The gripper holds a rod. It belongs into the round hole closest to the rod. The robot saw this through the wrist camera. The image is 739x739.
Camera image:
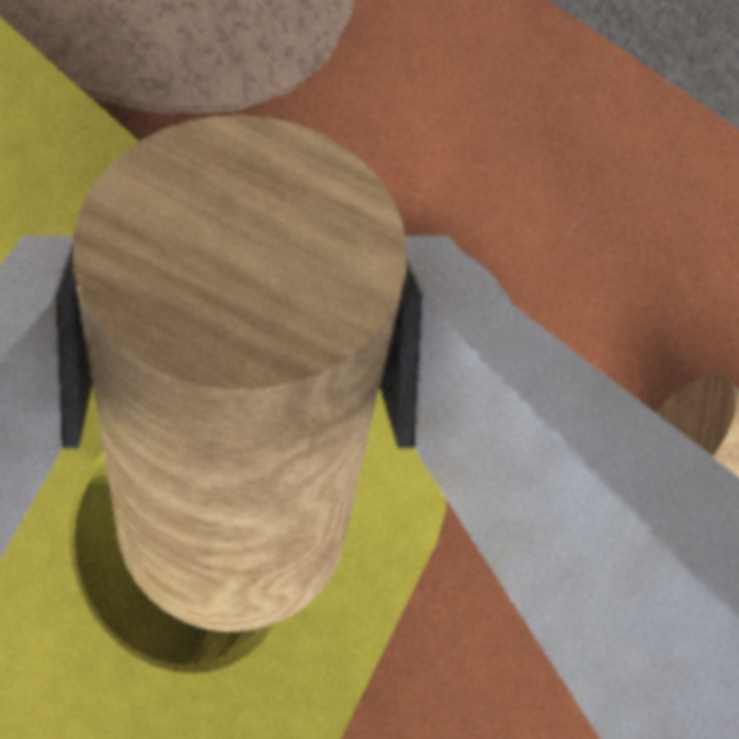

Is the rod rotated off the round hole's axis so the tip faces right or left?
right

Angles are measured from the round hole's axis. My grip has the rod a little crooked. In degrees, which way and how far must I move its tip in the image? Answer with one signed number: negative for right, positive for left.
26°

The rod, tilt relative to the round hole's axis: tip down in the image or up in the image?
down

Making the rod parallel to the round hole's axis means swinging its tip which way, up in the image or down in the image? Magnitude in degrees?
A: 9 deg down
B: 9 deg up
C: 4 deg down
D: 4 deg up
D

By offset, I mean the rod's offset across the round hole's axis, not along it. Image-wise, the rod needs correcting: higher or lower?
Higher

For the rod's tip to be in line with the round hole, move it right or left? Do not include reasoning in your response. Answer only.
right
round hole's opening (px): (183, 543)
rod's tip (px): (231, 513)
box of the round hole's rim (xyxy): [77, 435, 280, 663]
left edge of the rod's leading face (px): (116, 517)
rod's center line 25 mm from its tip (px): (234, 418)
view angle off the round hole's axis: 30 deg
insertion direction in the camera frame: [-0.45, 0.51, 0.74]

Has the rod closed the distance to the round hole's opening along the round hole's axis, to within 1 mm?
no
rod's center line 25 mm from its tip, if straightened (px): (339, 443)
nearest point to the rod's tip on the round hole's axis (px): (243, 504)
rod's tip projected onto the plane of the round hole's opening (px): (170, 552)
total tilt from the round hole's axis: 27 deg
